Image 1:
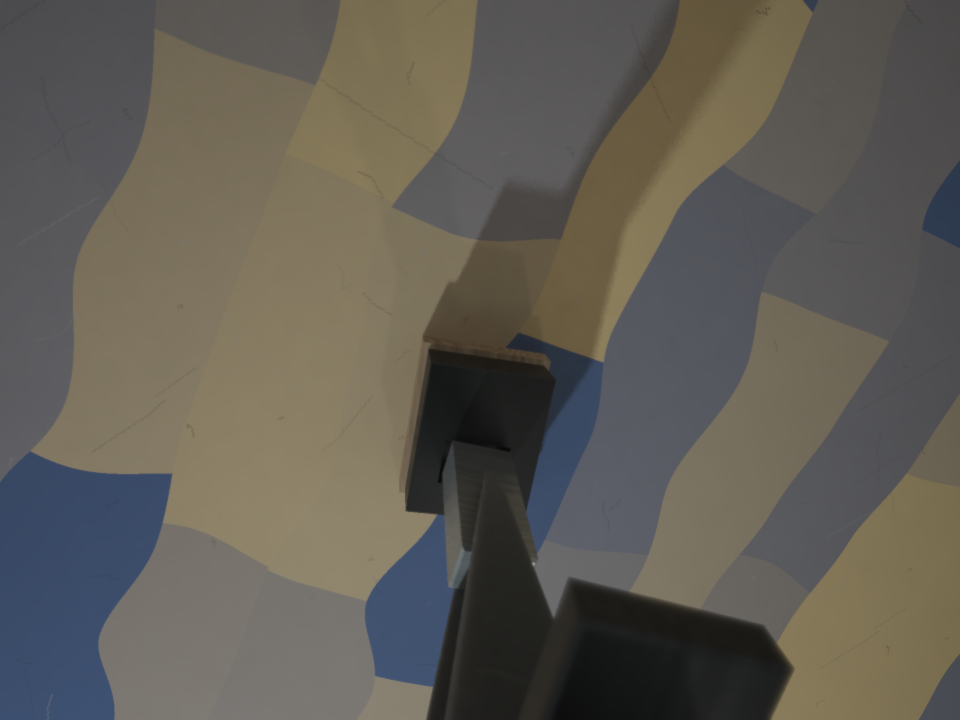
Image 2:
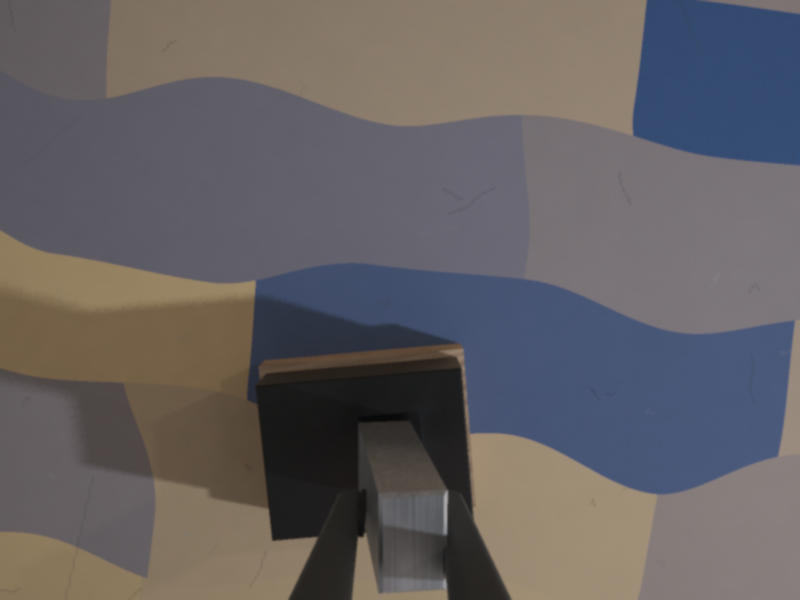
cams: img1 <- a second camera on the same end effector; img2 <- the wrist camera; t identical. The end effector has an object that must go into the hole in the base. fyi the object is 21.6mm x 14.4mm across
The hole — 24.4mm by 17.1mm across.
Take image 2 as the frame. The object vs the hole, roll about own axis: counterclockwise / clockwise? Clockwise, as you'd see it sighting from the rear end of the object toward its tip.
clockwise

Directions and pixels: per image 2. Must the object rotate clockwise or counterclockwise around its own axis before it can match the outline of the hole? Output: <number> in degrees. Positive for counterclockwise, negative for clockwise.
+5

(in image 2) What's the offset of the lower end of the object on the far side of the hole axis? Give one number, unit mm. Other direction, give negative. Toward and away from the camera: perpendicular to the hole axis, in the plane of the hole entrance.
+0.2

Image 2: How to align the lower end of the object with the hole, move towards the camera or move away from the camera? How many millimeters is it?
towards, 0.2 mm
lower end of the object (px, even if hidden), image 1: [476, 462]
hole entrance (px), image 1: [474, 465]
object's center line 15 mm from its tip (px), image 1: [479, 486]
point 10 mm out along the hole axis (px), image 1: [477, 477]
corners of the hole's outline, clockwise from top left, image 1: [445, 439], [510, 447], [501, 489], [437, 482]
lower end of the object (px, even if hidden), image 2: [383, 458]
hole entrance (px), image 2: [392, 455]
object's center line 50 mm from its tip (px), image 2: [408, 530]
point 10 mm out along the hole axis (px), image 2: [391, 467]
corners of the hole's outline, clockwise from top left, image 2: [357, 416], [418, 411], [425, 494], [365, 500]
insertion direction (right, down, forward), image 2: [0.00, -0.10, 1.00]
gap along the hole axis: 2.0 mm
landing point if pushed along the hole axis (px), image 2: [383, 456]
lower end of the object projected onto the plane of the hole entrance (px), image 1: [475, 459]
